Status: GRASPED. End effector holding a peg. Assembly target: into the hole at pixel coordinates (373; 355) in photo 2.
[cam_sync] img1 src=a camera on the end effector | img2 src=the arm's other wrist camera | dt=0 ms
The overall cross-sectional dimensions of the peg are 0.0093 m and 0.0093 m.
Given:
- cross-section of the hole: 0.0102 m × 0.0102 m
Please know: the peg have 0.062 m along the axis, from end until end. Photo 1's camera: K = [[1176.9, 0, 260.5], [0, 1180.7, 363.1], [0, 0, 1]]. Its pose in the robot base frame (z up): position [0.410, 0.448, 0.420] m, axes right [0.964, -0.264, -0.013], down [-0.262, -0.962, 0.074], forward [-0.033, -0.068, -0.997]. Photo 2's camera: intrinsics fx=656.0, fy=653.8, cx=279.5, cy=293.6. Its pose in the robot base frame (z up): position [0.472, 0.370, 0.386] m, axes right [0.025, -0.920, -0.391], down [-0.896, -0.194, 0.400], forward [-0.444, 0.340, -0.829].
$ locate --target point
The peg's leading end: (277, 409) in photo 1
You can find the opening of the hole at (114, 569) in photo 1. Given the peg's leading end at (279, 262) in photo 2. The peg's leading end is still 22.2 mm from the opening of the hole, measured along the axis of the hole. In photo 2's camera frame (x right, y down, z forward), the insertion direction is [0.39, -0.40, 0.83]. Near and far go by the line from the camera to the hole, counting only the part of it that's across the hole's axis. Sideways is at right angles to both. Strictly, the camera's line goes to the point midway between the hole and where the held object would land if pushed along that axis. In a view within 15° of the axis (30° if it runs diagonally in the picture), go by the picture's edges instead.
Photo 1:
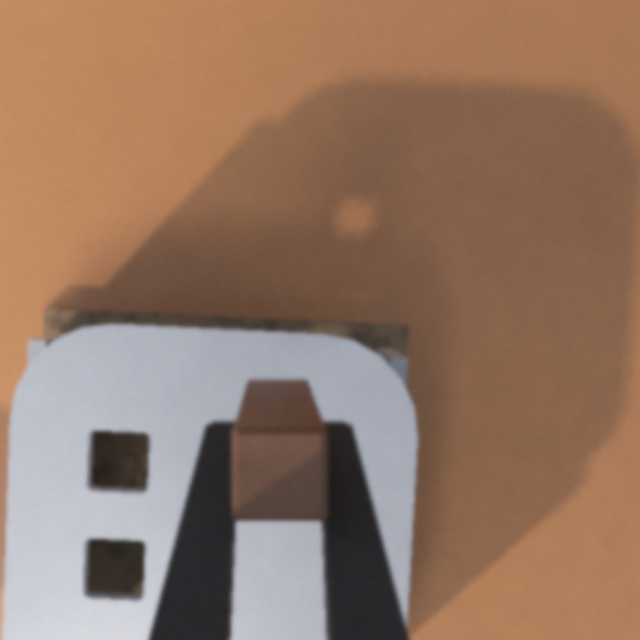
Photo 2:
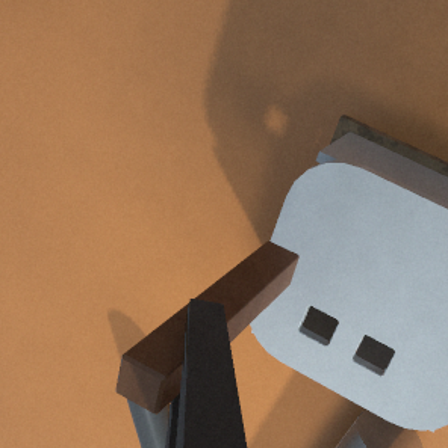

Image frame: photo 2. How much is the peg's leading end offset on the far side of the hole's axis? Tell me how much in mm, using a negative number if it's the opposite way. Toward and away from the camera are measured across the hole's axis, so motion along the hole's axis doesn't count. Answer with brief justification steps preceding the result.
Photo 2: leading end at (279, 262), hole at (373, 355)
Photo 1: leading end at (277, 409), hole at (114, 569)
Let g be the gap along the axis, d the offset away from photo 2's camera, and s the offset to the right in photo 2
s ≈ -35.7 mm
In photo 2 it looks -8.8 mm out along the axis: 0.55 g + 0.82 d + 0.14 s = -8.8
In photo 1 it looks 9.8 mm across the axis (right is positive): -0.97 d + 0.25 s = 9.8
Solving: g = 21.9 mm, d = -19.3 mm
Final answer: -19.3

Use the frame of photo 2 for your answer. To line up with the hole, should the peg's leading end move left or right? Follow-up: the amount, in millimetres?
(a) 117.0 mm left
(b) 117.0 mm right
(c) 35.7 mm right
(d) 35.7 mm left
c

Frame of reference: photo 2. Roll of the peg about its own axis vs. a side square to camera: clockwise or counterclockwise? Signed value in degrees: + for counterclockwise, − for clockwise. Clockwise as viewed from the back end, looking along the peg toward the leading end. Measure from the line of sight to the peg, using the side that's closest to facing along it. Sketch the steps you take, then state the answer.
Across its leading end, its midline runs from (265, 255) to (293, 268)
Square to the camera, that would run from (269, 250) to (290, 274)
So it's rolled about 27° counterclockwise
Final answer: +27

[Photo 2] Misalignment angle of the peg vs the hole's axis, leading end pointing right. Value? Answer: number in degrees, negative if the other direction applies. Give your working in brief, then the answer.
Leading end at (279, 262)
50 mm back along its center line: (174, 354)
If it were straight, that would be at (177, 356)
The difference has a component of 2.9 px left
At about 5.18 px/mm, that's 2.9 / 5.18 = 0.6 mm
Its back end leans asin(0.6 / 50) = 1° that way, so its leading end points right
Final answer: +1

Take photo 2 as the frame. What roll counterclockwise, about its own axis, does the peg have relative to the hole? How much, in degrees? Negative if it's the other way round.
+3

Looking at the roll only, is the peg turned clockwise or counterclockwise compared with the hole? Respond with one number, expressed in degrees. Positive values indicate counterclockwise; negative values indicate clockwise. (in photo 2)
+3
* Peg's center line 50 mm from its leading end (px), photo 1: (279, 457)
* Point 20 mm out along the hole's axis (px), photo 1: (96, 601)
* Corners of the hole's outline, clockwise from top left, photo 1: (85, 537), (145, 540), (143, 600), (83, 597)
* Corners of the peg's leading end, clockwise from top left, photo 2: (270, 242), (297, 255), (289, 281), (261, 268)
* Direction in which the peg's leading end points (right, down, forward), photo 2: [0.40, -0.39, 0.83]
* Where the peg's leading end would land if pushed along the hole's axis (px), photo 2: (310, 234)
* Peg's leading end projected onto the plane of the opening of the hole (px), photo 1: (277, 394)

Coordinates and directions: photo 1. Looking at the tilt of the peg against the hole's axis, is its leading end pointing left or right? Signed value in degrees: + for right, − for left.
0
